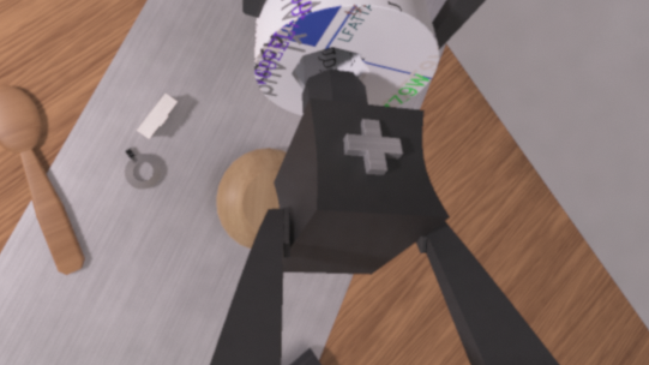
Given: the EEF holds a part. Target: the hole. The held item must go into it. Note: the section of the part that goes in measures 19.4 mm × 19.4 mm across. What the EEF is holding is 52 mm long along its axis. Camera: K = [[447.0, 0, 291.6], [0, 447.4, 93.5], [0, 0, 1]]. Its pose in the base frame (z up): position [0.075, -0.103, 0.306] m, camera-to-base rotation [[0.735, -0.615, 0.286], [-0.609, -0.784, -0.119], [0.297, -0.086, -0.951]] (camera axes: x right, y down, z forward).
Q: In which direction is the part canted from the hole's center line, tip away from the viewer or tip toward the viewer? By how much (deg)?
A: 1° away

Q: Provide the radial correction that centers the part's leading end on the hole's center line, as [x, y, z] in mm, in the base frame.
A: [-0.3, 0.9, 0.7]

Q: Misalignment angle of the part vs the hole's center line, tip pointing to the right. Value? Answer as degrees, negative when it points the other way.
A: 0

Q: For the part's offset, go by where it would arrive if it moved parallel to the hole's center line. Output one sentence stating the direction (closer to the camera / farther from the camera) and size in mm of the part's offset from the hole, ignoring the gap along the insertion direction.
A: The part is 1 mm farther from the camera.

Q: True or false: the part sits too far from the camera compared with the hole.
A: True

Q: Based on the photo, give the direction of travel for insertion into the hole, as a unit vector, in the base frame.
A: [0.65, 0.59, -0.48]

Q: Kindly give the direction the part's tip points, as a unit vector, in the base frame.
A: [0.64, 0.58, -0.49]

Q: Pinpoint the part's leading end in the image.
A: (333, 87)

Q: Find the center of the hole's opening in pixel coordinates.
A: (330, 72)

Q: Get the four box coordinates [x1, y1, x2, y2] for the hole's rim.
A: [296, 50, 365, 92]

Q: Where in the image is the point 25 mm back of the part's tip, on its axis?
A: (339, 155)

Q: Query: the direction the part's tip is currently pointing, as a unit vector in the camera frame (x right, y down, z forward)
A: [-0.03, -0.81, 0.58]

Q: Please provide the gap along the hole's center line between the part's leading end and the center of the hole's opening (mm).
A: 5

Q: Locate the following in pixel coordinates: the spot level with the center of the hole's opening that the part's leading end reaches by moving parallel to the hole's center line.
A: (331, 74)

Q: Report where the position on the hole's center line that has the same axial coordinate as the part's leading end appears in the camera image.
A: (331, 85)

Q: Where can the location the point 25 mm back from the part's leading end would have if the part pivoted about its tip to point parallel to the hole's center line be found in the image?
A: (339, 155)
